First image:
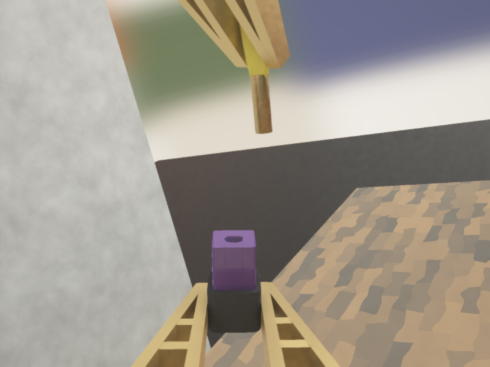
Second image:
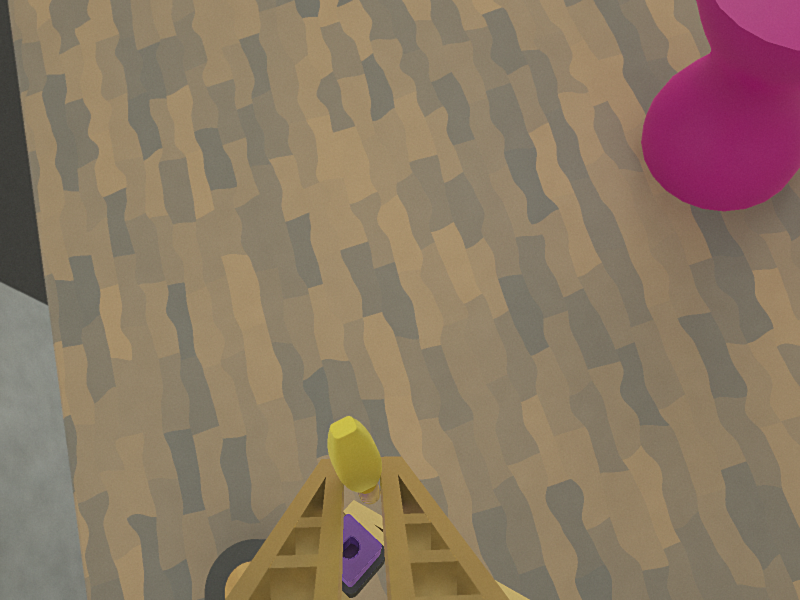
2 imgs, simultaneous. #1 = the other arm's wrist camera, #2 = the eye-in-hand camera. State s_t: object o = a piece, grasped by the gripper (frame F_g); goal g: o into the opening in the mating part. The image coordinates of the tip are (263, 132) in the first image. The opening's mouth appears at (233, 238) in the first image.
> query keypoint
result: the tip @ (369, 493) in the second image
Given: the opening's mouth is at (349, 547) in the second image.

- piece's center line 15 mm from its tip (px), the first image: (258, 70)
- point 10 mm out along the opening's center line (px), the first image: (233, 202)
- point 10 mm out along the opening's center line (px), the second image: (348, 540)
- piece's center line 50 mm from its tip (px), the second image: (347, 438)
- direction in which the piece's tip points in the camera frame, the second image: [0.03, 0.39, 0.92]
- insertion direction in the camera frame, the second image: [-0.04, 0.44, 0.90]
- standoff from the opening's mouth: 0.028 m
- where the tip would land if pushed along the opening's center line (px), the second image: (368, 518)
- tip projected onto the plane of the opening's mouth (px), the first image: (262, 236)

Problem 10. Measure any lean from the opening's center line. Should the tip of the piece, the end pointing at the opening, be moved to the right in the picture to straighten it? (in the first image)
No

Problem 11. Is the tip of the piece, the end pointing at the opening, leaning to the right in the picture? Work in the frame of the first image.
Yes

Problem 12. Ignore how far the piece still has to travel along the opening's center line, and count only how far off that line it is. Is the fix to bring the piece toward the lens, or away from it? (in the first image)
Toward the lens, 1 mm.

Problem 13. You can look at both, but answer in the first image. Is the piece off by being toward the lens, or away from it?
Away from the lens, 1 mm.

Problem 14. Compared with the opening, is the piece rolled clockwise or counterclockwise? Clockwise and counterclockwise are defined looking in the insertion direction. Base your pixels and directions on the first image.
clockwise

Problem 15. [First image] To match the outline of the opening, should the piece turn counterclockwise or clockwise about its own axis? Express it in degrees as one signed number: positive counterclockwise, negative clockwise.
+22

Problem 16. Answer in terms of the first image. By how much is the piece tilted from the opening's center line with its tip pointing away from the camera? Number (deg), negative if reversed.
-1

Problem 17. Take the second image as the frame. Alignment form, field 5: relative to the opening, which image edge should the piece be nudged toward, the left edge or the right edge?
Left edge

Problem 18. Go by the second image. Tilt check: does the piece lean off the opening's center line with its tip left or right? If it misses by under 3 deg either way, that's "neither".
right
